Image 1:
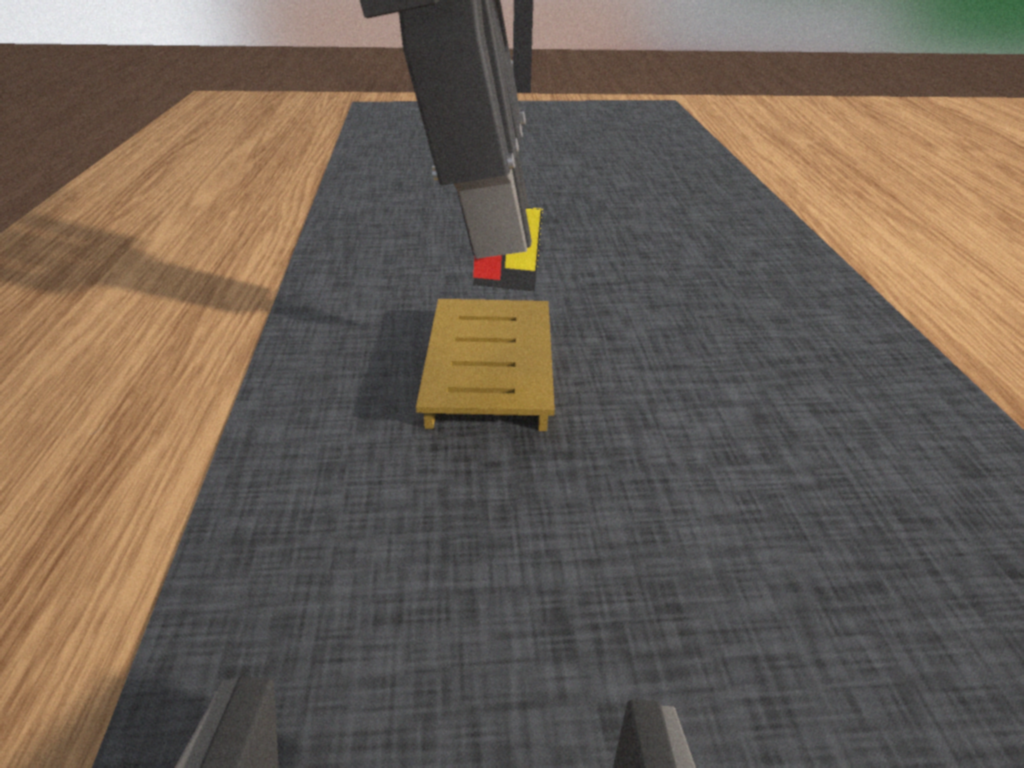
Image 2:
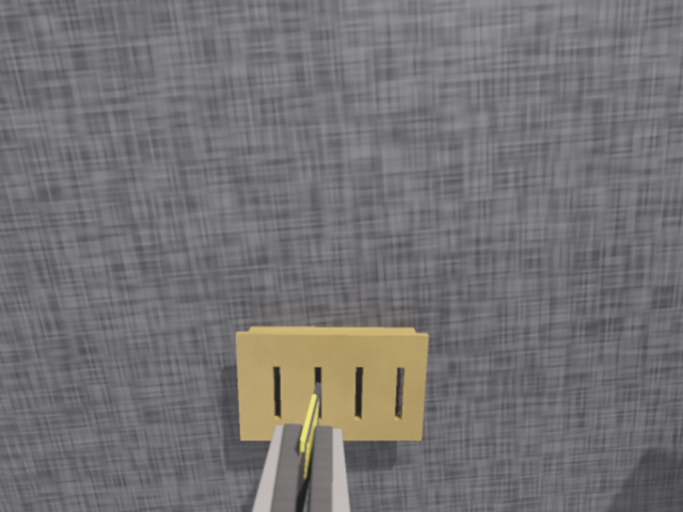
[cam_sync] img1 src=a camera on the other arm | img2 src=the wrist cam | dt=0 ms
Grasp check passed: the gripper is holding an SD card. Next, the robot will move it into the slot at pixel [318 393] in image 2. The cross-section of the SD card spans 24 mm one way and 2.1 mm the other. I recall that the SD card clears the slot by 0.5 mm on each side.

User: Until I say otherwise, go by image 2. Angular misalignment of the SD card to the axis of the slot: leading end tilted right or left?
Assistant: right

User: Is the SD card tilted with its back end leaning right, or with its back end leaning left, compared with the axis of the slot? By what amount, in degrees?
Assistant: 5° left

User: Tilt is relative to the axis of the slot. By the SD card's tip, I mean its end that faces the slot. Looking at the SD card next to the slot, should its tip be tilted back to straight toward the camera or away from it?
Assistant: Its tip should be tilted back toward the camera.

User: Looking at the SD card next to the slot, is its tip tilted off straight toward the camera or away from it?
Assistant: Its tip is tilted off away from the camera.

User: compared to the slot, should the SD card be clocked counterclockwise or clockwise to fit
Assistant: counterclockwise

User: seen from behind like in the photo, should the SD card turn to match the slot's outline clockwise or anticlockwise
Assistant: anticlockwise

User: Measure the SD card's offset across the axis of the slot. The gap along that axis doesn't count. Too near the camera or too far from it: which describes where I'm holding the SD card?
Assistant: Too near the camera.

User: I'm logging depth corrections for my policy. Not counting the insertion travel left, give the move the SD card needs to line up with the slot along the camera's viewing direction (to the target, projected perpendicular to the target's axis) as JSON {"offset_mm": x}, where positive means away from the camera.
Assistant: {"offset_mm": 8}
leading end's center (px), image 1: [504, 287]
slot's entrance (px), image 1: [485, 339]
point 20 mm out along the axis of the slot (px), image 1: [484, 296]
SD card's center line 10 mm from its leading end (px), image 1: [505, 263]
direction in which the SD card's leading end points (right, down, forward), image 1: [-0.07, 0.85, 0.51]
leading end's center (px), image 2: [316, 413]
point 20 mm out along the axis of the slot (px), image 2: [315, 424]
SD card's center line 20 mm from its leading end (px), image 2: [307, 450]
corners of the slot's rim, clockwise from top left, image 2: [314, 366], [321, 366], [321, 420], [314, 420]
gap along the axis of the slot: 25 mm
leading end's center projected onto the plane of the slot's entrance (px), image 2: [319, 377]
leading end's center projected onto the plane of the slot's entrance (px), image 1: [503, 341]
